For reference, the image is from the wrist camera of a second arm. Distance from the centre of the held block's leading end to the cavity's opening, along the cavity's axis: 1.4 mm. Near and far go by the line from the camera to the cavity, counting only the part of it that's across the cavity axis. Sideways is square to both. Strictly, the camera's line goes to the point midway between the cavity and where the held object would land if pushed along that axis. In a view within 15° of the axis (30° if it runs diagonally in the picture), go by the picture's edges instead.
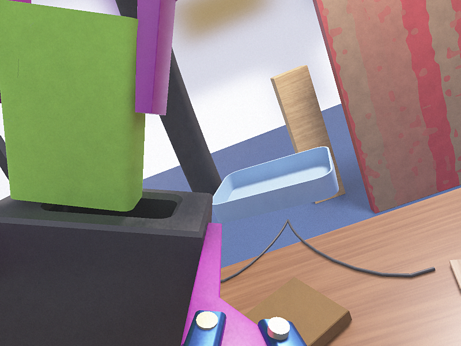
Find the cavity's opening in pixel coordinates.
[116, 201]
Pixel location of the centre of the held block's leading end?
[80, 195]
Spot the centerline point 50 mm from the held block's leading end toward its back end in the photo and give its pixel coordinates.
[77, 47]
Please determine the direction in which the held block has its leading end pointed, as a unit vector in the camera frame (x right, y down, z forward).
[-0.12, 0.95, 0.30]
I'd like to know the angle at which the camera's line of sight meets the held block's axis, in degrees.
67°
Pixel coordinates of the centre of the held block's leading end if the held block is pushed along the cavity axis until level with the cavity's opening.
[81, 199]
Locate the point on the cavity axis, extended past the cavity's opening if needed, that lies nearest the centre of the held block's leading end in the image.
[115, 197]
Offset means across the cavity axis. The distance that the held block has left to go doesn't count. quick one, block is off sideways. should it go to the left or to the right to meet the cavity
to the right
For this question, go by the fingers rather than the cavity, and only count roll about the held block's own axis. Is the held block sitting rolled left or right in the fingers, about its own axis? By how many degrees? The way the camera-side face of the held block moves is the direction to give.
right, 3°
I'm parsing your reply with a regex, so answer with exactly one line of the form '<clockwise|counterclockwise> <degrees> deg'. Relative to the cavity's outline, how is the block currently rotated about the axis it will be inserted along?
counterclockwise 3 deg
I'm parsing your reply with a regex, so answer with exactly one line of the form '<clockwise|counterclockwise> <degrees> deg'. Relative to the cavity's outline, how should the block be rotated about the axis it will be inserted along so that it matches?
clockwise 3 deg
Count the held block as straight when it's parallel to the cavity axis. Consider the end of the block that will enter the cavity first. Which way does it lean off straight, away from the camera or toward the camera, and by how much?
Away from the camera, 2°
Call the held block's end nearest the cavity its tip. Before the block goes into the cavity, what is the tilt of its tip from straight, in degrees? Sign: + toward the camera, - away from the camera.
-2°
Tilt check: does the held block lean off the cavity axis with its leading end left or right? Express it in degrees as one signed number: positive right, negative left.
-3
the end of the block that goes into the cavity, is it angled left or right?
left
